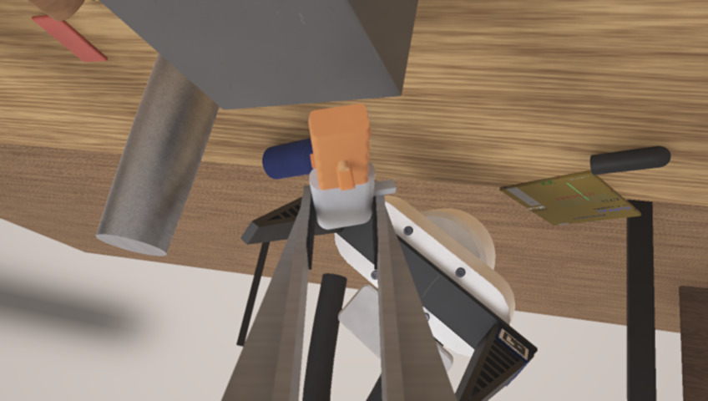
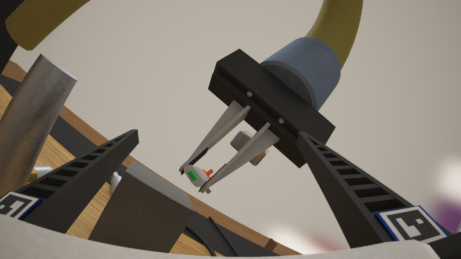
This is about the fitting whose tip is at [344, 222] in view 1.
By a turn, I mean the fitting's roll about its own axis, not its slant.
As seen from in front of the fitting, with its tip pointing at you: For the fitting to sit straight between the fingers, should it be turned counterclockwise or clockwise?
Counterclockwise
